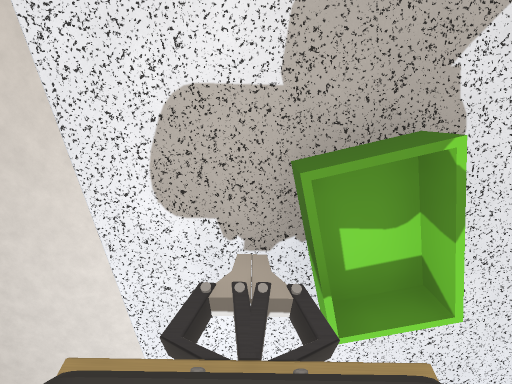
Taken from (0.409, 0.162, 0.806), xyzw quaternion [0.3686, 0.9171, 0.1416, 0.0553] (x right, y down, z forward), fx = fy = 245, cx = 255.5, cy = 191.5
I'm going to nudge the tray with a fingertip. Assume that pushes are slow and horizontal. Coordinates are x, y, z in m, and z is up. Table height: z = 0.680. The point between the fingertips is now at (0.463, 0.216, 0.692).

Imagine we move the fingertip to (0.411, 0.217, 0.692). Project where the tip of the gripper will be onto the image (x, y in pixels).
(330, 201)

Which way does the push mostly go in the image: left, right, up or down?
right

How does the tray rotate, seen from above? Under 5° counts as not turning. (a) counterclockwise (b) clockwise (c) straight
b

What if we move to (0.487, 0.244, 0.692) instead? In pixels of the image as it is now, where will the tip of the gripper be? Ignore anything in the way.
(255, 318)
